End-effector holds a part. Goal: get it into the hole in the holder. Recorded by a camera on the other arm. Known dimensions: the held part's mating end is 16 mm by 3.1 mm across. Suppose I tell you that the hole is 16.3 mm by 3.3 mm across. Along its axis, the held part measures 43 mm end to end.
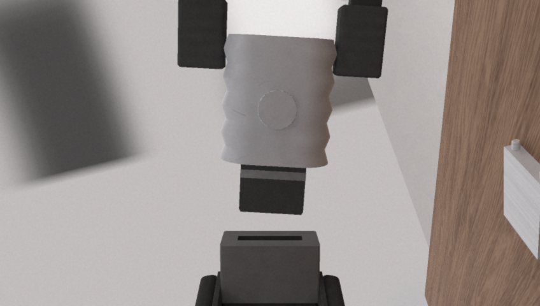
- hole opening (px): (270, 238)
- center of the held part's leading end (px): (270, 211)
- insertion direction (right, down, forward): [0.00, 0.99, 0.16]
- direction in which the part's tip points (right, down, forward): [-0.06, 0.98, 0.21]
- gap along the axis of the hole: 6.7 mm
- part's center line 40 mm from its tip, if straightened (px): (270, 49)
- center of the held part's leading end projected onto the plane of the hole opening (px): (270, 236)
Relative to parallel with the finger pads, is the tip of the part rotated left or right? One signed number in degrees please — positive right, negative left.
0.0
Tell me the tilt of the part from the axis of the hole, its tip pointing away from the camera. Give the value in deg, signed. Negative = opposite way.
+3.3
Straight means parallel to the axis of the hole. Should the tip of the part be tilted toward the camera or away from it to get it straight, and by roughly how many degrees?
Toward the camera, 3.3°
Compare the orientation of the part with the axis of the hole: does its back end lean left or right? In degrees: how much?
right, 3.2°
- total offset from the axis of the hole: 1.0 mm
